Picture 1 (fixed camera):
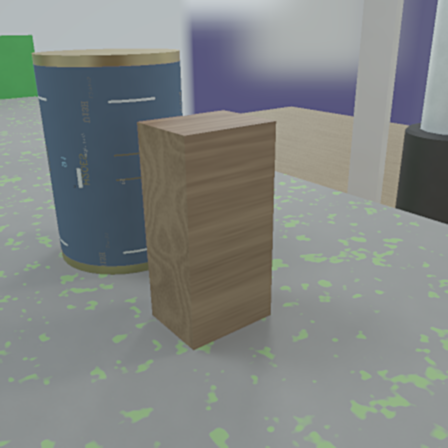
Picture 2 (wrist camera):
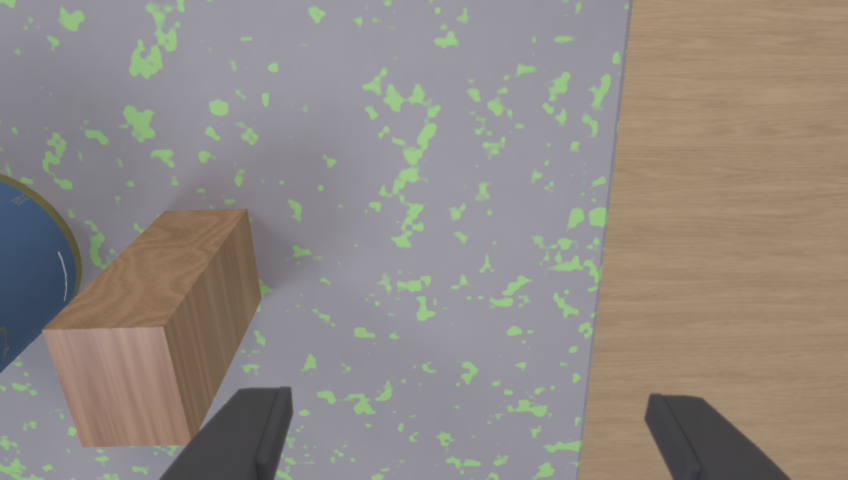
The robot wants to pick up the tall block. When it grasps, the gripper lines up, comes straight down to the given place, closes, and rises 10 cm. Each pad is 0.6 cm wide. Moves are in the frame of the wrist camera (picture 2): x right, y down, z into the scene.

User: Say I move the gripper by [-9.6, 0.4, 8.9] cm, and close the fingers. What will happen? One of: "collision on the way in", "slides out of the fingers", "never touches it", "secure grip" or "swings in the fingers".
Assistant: secure grip
